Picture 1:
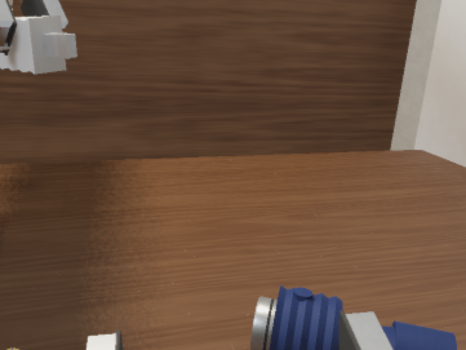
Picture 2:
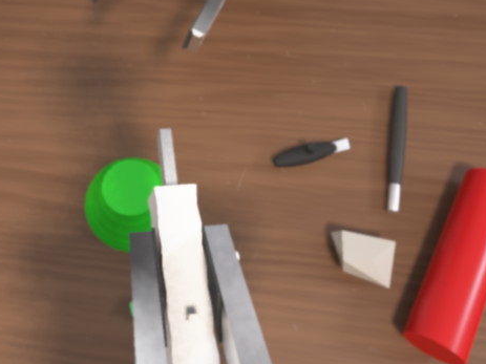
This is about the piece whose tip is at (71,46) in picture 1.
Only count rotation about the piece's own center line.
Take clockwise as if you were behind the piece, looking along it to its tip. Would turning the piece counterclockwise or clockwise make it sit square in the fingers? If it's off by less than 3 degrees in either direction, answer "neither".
Counterclockwise
